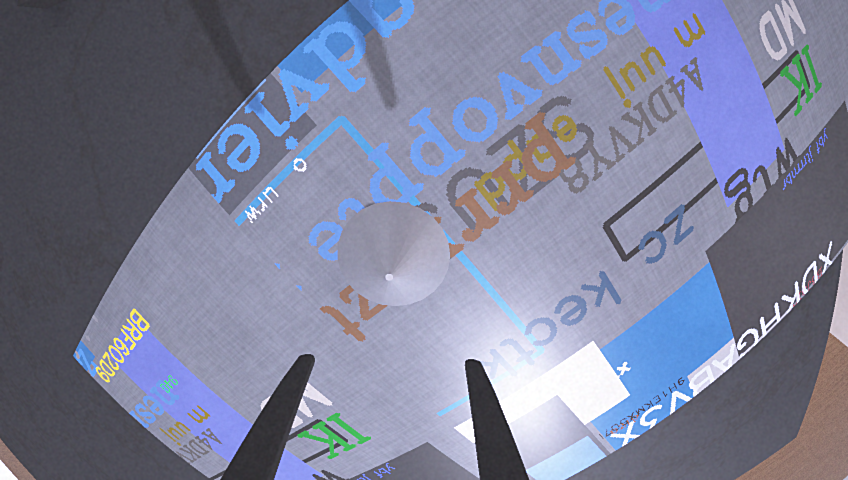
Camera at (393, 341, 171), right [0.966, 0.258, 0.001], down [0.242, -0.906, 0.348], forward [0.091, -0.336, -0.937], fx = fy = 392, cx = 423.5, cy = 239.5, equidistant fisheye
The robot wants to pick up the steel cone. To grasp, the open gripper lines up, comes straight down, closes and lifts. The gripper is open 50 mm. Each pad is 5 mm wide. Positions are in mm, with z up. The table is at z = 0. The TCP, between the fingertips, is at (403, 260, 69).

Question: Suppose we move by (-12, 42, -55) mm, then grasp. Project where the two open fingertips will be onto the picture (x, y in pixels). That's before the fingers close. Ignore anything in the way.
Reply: (334, 192) and (454, 194)

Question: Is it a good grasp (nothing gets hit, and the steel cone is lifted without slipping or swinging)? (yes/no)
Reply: no

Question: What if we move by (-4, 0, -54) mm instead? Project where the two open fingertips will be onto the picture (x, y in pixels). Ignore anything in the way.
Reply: (334, 283) and (444, 286)

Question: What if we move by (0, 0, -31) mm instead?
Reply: (332, 312) and (457, 315)

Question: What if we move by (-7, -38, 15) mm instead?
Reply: (278, 454) and (415, 465)

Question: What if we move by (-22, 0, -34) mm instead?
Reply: (284, 295) and (404, 299)
